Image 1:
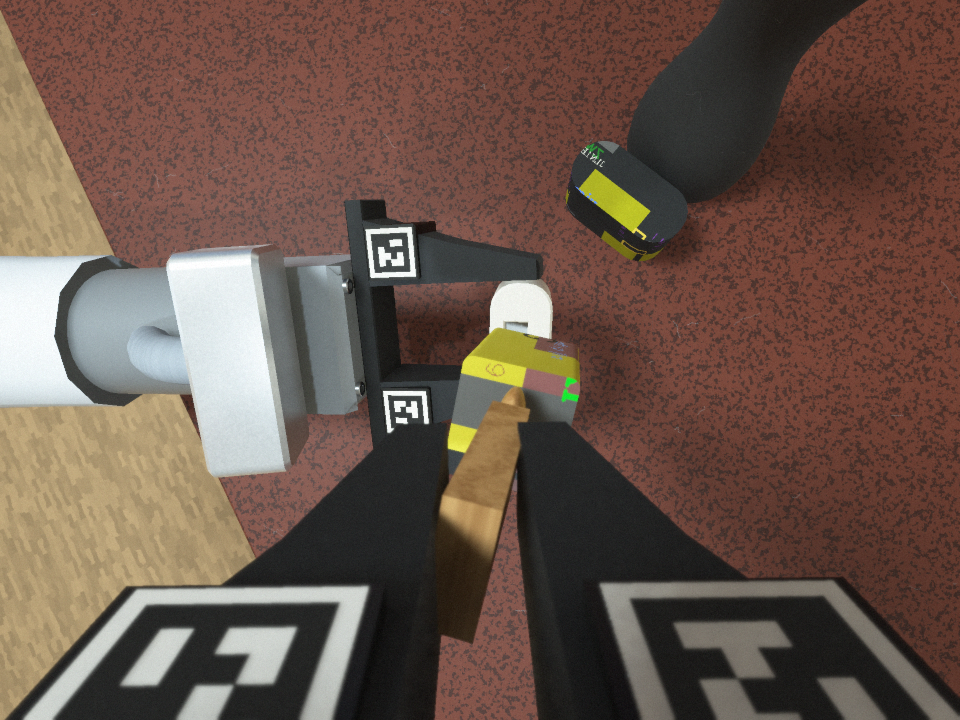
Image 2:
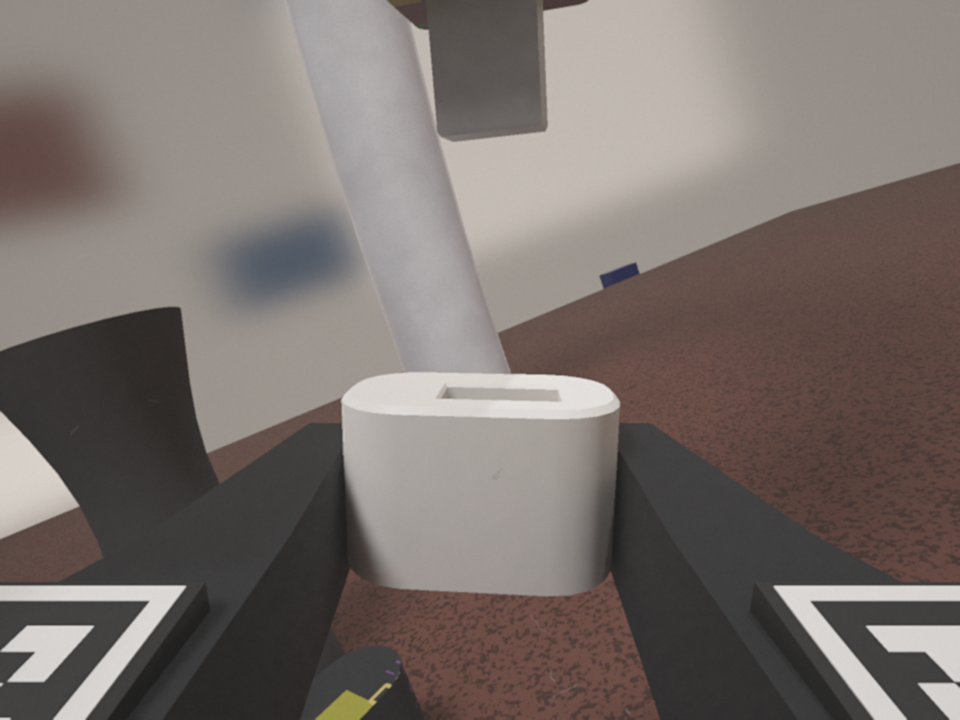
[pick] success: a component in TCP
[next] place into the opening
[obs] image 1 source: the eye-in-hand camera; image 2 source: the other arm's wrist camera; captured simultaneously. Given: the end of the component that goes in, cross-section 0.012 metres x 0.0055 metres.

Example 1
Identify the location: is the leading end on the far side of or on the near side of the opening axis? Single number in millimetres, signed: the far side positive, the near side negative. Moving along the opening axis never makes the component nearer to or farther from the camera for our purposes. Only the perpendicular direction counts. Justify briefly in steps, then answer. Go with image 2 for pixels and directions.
Image 2: leading end at (493, 134), opening at (501, 391)
Image 1: leading end at (530, 367), opening at (515, 344)
Let g be the gap along the axis, d the offset away from image 2's camera, and s the offset to the right in image 2
s ≈ -1.3 mm
In image 2 it looks 29.8 mm out along the axis: 0.97 g + 0.24 d = 29.8
In image 1 it looks 4.8 mm across the axis (right is positive): 0.99 d + 0.15 s = 4.8
Solving: g = 29.5 mm, d = 5.0 mm
So: 5.0
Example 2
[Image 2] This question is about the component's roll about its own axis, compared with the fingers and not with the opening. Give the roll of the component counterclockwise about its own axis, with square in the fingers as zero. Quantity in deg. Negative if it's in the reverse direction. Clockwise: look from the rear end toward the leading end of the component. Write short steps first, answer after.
Across its leading end, its midline runs from (447, 139) to (542, 128)
Square in the fingers, that would run from (445, 138) to (542, 130)
So it's rolled about 12° clockwise
So: -12
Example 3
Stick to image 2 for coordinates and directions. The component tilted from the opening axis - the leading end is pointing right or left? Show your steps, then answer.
Leading end at (493, 134)
10 mm back along its center line: (487, 38)
If it were straight, that would be at (494, 40)
The difference has a component of 7.0 px left
At about 8.91 px/mm, that's 7.0 / 8.91 = 0.8 mm
Its rear end leans asin(0.8 / 10) = 5° that way, so its leading end points right
So: right
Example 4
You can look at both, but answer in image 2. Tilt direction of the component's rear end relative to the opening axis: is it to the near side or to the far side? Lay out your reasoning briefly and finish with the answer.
Leading end at (493, 134)
10 mm back along its center line: (487, 38)
If it were straight, that would be at (494, 40)
The difference has a component of 2.3 px to the near side
At about 3.46 px/mm, that's 2.3 / 3.46 = 0.7 mm
Its rear end leans asin(0.7 / 10) = 4° that way, so its leading end points to the far side
So: near side
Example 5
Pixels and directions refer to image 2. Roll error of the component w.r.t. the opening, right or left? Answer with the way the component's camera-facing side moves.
left
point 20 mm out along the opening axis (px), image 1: (512, 362)
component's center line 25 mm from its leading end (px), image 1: (521, 393)
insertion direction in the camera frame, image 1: [0.10, -0.28, 0.96]
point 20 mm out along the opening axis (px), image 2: (504, 215)
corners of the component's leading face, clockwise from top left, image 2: (440, 136), (539, 125), (545, 131), (453, 142)
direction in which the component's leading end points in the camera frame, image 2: [0.07, 0.97, 0.24]
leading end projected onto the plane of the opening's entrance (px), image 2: (490, 382)
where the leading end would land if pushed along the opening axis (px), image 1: (531, 340)
